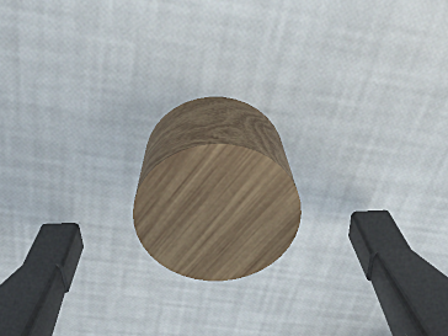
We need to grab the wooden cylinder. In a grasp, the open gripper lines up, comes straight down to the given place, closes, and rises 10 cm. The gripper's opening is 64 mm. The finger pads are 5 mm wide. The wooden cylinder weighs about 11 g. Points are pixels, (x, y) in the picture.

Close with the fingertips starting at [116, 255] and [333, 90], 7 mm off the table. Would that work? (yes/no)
yes
